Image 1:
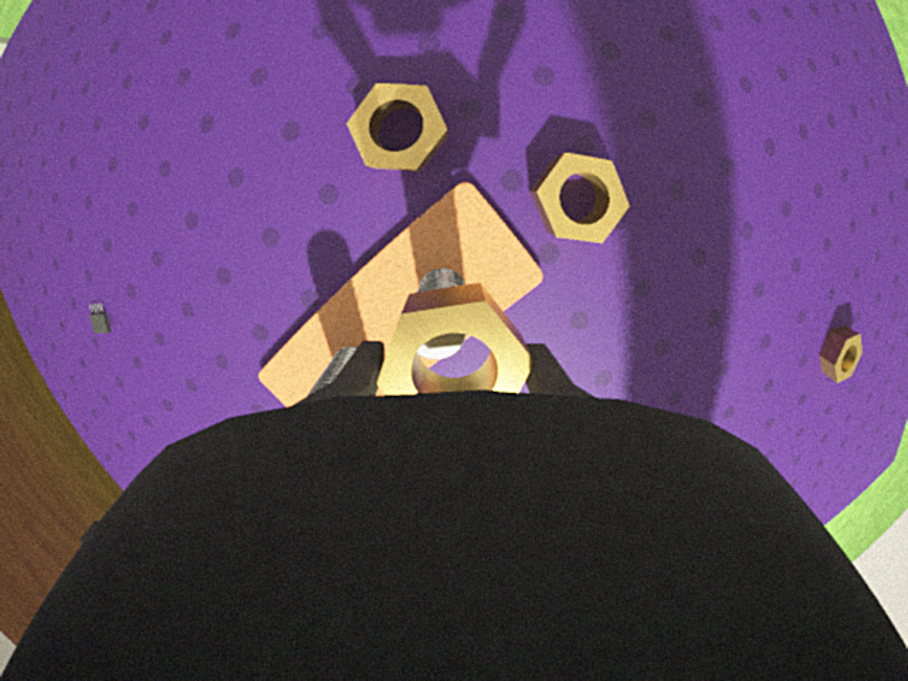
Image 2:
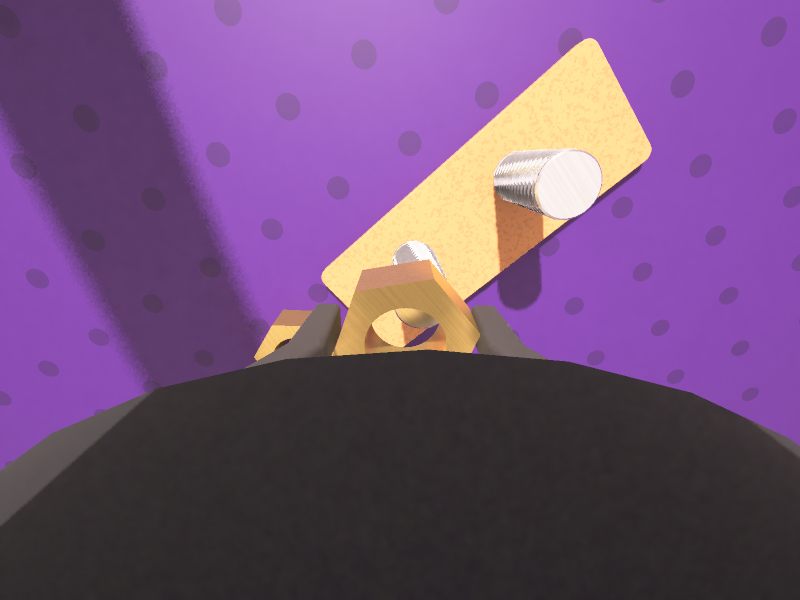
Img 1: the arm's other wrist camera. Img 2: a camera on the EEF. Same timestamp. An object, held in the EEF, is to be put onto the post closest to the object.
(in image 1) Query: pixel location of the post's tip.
(434, 330)

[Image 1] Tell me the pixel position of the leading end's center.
(454, 344)

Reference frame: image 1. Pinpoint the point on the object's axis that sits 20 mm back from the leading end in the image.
(454, 373)

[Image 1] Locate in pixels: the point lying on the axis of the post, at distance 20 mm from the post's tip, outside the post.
(430, 354)

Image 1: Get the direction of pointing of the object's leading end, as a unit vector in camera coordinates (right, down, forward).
[-0.01, -0.38, 0.92]

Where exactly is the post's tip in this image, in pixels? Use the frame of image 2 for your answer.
(422, 302)

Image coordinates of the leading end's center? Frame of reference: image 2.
(405, 316)

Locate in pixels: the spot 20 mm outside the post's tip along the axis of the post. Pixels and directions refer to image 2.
(427, 325)

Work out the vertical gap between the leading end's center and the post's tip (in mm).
12.4 mm

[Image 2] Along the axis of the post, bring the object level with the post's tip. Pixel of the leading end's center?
(404, 303)

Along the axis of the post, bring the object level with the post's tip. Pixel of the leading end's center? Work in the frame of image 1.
(454, 330)
